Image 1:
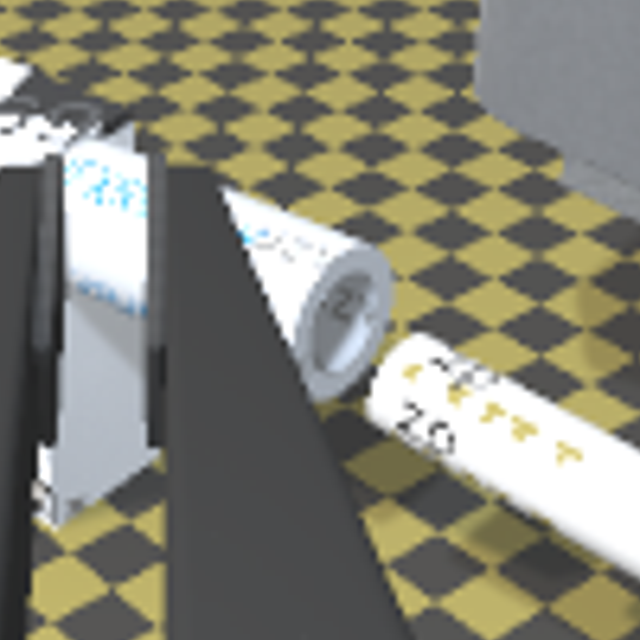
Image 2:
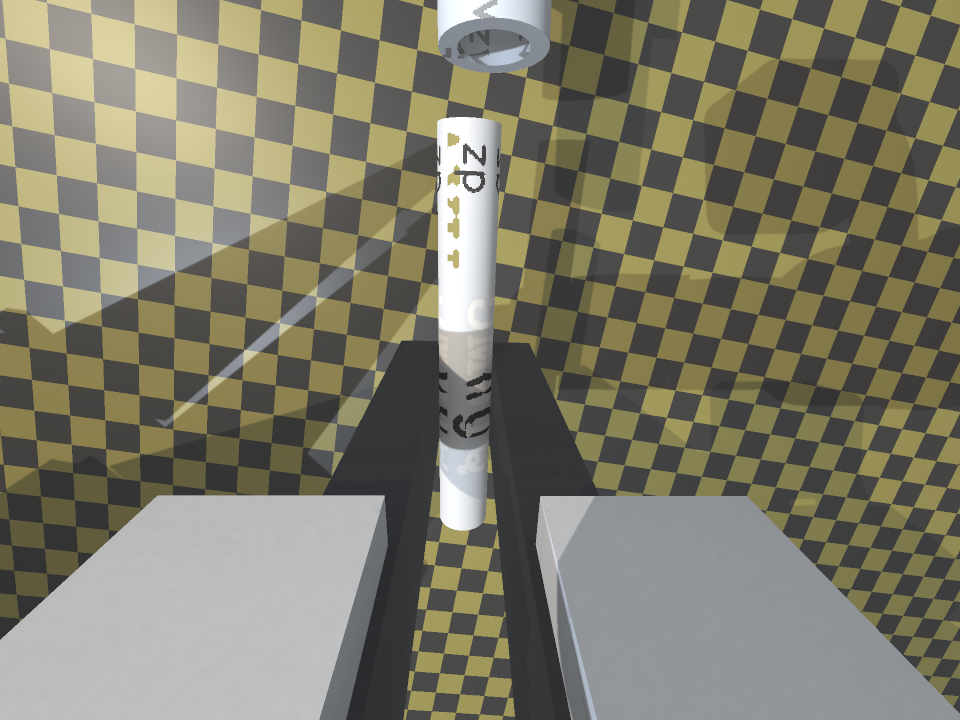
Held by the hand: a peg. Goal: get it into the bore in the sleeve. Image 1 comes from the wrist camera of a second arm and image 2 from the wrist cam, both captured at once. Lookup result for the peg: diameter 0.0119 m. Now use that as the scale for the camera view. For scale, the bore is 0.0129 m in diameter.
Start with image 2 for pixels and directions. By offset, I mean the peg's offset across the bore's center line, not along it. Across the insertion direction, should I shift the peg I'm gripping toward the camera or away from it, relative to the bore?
I should shift it toward the camera.
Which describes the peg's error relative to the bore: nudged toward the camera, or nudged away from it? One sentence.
It's nudged away from the camera.
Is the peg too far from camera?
Yes
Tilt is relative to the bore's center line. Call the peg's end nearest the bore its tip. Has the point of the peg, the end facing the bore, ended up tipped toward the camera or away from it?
Toward the camera
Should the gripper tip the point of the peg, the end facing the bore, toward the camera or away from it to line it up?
Away from it
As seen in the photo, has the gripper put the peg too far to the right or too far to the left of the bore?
It has put it too far to the left.
